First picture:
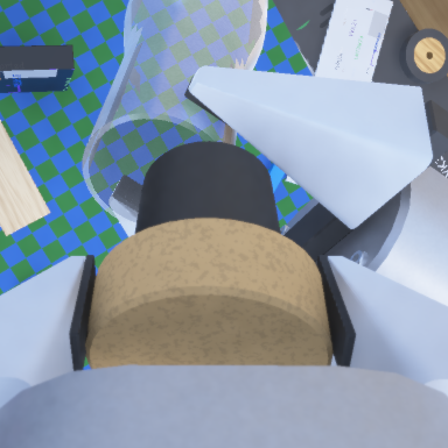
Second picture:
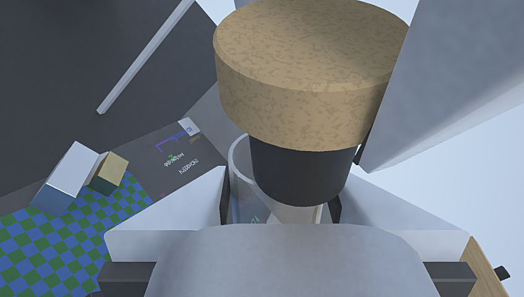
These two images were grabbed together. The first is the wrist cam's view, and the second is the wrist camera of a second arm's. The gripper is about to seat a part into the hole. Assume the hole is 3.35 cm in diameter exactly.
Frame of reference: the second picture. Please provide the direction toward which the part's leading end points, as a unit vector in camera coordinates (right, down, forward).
[0.01, 0.71, 0.71]
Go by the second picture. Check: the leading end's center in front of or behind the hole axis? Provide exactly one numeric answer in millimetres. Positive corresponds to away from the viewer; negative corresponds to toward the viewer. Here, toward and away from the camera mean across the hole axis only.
-10.6
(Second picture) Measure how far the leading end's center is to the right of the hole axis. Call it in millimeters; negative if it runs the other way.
7.4
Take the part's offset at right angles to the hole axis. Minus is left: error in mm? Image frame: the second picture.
7.4 mm
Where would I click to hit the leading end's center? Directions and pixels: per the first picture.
(207, 191)
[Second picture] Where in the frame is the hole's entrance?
(278, 154)
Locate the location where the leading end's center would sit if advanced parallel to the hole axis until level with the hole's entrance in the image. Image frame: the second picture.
(298, 175)
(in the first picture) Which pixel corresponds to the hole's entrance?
(155, 177)
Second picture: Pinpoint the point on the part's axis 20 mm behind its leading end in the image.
(304, 120)
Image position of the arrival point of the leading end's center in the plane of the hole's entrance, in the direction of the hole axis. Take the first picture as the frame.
(208, 183)
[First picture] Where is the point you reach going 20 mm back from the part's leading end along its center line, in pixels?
(207, 255)
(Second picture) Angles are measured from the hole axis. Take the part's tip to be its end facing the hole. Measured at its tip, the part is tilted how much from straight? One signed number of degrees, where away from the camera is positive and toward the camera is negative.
+7°
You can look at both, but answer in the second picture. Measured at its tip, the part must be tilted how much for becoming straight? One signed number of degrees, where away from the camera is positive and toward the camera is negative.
-7°
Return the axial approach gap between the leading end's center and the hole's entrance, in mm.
3.0 mm
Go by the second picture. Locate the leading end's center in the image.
(299, 168)
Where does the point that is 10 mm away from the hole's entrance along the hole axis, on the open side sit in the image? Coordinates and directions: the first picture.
(148, 203)
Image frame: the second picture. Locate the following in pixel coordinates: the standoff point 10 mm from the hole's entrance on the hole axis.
(279, 131)
